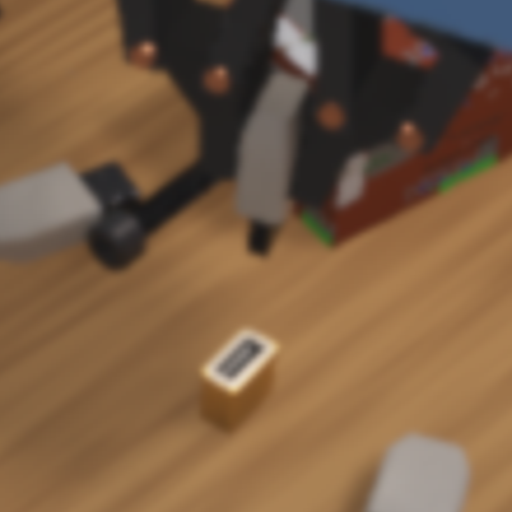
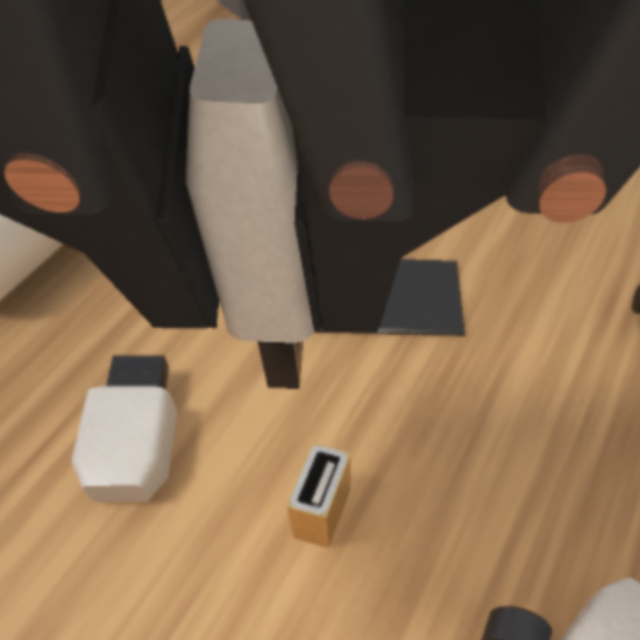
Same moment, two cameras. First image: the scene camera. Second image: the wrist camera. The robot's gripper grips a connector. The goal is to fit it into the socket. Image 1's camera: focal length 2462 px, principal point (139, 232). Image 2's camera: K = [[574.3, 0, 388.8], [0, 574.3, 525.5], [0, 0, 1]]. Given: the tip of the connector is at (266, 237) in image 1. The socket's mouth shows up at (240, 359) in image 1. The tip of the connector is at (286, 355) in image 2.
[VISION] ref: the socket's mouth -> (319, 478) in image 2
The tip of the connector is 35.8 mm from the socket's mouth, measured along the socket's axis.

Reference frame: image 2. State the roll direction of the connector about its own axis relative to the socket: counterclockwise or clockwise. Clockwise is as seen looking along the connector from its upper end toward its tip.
counterclockwise

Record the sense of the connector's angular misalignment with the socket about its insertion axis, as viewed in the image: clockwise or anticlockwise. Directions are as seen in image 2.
anticlockwise

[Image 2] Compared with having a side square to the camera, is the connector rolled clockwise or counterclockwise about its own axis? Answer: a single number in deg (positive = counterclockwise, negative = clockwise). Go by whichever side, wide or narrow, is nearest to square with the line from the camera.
-11

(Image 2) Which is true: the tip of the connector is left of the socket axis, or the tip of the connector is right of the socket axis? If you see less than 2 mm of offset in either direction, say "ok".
left

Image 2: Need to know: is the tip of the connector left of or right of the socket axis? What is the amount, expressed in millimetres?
left, 3 mm

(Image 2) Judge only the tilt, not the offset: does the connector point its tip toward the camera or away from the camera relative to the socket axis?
away

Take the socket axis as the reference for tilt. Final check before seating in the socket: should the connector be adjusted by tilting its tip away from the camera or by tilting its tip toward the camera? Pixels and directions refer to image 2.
It should be adjusted by tilting its tip 2° toward the camera.
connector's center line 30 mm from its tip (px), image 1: (279, 122)
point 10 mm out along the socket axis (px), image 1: (243, 326)
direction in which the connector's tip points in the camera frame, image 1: [-0.05, 0.72, 0.69]
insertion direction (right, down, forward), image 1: [-0.03, 0.70, 0.71]
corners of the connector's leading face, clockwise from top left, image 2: (274, 323), (305, 324), (299, 390), (267, 389)
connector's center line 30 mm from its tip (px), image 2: (252, 139)
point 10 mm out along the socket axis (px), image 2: (316, 450)
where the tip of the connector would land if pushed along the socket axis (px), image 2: (305, 484)
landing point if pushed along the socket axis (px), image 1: (254, 358)

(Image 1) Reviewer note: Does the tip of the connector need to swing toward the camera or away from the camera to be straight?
The tip needs to swing 2° away from the camera.

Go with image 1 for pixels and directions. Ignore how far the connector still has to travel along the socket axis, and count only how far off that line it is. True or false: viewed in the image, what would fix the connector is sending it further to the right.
False

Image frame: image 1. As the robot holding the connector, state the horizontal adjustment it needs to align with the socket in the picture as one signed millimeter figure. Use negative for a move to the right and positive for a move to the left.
+3 mm
